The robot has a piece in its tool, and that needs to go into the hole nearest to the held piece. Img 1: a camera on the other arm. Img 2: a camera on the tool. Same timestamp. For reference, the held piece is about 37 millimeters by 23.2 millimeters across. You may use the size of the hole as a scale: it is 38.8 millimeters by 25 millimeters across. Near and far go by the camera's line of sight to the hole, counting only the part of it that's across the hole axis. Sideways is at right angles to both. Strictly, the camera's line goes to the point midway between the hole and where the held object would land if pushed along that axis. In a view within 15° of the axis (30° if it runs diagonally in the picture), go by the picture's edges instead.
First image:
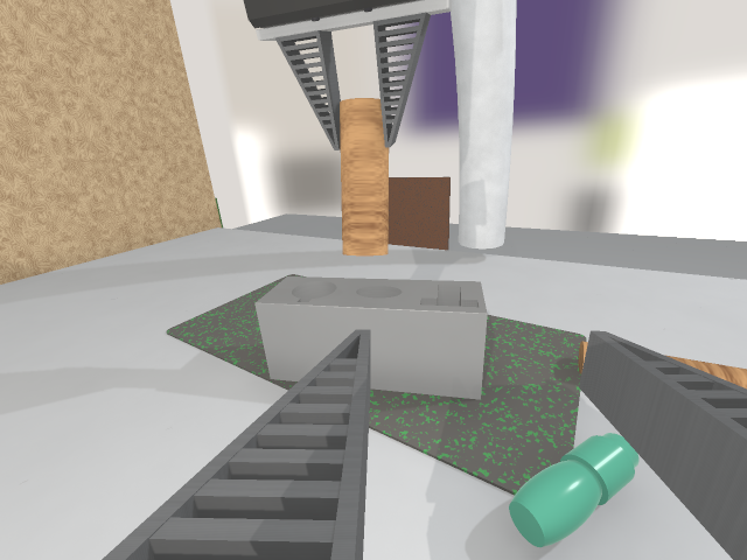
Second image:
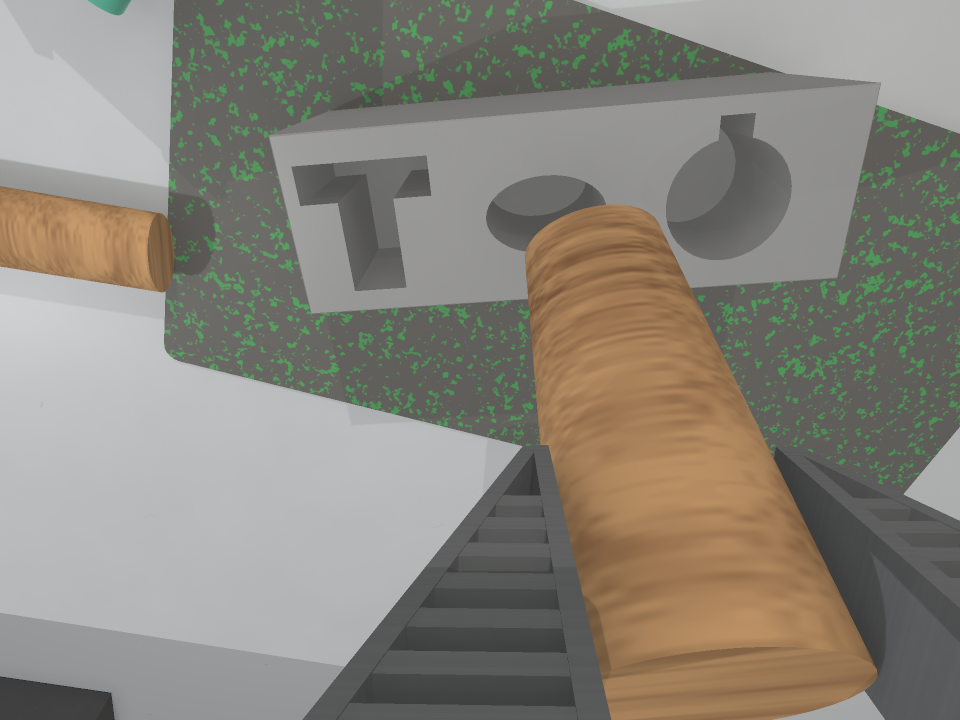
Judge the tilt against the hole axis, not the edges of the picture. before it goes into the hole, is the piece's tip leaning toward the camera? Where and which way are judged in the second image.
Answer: yes
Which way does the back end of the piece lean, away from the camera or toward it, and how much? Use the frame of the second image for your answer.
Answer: Away from the camera, 10 degrees.
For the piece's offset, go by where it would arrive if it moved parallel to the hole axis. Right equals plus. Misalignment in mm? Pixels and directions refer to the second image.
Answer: 9 mm
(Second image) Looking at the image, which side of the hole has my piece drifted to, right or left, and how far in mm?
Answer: Right, 9 mm
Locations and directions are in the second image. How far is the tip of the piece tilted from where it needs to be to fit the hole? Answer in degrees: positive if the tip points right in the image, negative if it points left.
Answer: +5°
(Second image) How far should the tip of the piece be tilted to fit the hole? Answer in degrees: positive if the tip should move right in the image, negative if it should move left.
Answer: -5°
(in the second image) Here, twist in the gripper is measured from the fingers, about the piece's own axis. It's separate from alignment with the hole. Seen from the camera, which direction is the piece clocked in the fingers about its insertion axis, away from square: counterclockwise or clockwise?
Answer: counterclockwise
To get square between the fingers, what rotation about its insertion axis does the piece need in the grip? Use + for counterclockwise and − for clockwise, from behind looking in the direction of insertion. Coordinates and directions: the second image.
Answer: -16°
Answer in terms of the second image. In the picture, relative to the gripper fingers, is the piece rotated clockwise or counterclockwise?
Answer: It's rotated counterclockwise.
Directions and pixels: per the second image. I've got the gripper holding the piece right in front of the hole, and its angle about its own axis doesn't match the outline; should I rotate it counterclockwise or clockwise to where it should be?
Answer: Rotate it 12° clockwise.
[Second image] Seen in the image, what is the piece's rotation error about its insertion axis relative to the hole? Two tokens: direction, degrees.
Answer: anticlockwise 12
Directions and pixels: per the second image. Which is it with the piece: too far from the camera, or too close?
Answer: Too far from the camera, 4 mm.
